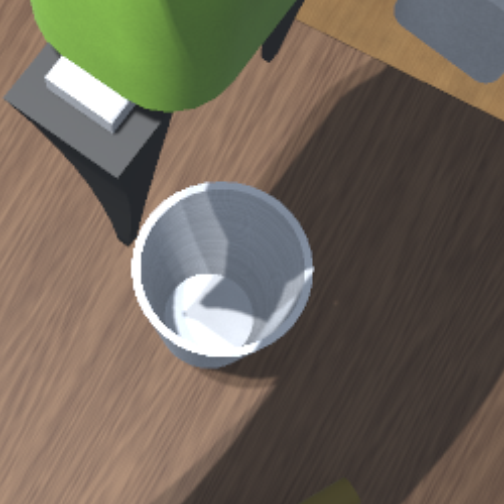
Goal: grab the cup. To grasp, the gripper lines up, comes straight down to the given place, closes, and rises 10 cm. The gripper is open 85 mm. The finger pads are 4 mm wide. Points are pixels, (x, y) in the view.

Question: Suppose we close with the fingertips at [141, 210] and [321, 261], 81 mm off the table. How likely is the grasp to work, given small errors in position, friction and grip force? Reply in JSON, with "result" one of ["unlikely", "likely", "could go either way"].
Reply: {"result": "could go either way"}
